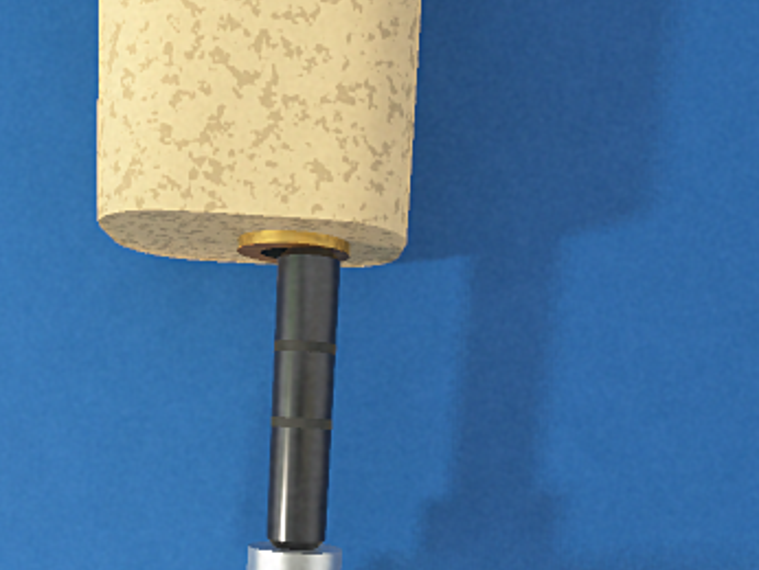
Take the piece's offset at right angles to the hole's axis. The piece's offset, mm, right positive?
2 mm
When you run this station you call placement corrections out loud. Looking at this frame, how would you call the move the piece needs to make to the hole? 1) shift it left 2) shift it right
1
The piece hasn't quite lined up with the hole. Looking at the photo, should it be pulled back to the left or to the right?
It should be pulled back to the left.
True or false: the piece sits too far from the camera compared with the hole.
False
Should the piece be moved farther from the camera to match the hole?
Yes
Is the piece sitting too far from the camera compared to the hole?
No
